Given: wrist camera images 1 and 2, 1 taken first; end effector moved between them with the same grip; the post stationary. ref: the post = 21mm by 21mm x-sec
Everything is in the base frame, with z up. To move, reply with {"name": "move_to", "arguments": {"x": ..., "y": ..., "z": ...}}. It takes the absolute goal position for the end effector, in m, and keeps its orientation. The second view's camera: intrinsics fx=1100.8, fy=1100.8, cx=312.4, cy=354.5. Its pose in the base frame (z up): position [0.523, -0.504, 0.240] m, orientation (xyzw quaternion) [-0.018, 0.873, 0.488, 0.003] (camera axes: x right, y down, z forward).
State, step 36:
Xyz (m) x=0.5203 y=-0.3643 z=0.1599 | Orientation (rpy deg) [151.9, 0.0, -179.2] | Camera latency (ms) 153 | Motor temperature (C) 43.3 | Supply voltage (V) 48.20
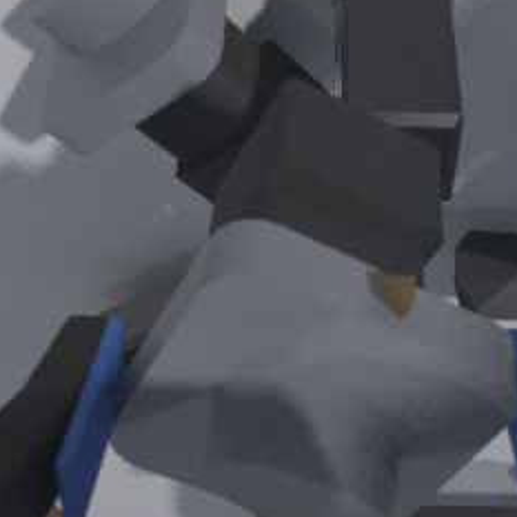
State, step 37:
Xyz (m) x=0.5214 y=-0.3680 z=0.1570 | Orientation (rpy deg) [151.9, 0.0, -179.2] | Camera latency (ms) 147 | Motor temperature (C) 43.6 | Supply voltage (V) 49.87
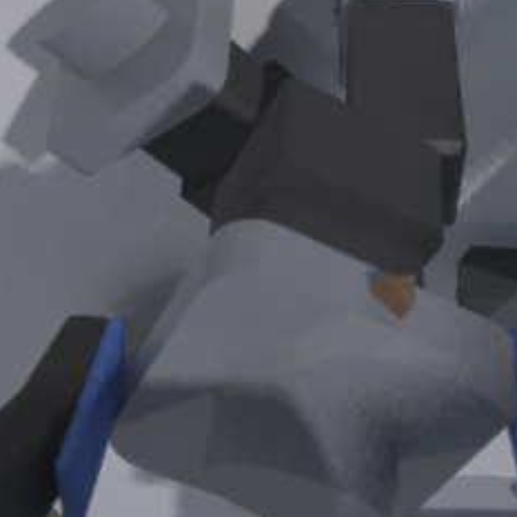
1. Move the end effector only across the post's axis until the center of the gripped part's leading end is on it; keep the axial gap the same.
{"name": "move_to", "arguments": {"x": 0.5065, "y": -0.3570, "z": 0.1586}}
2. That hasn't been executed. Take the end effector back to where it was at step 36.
{"name": "move_to", "arguments": {"x": 0.5203, "y": -0.3643, "z": 0.1599}}
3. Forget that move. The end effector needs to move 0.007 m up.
{"name": "move_to", "arguments": {"x": 0.5214, "y": -0.3680, "z": 0.1640}}
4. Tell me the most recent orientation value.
[151.9, 0.0, -179.2]
